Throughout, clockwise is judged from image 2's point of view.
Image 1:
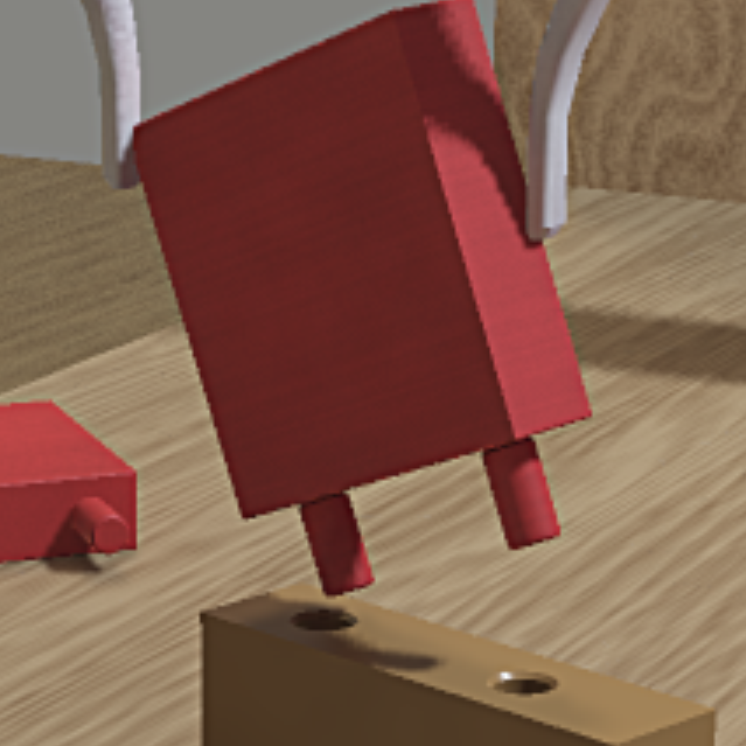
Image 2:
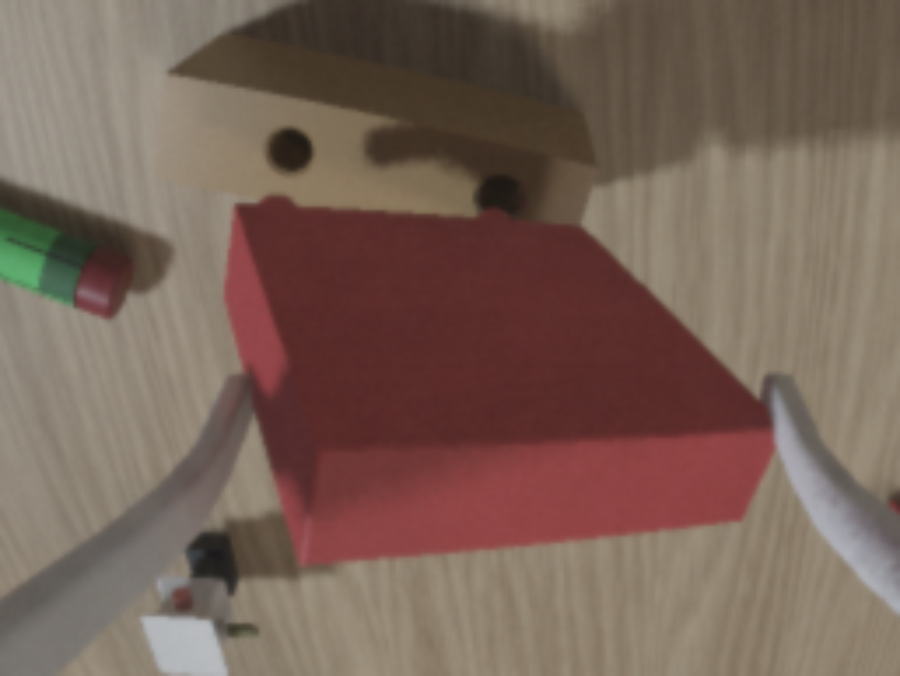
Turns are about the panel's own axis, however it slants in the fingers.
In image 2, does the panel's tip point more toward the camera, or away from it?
away
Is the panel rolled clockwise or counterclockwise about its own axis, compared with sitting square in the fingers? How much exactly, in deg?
15° clockwise
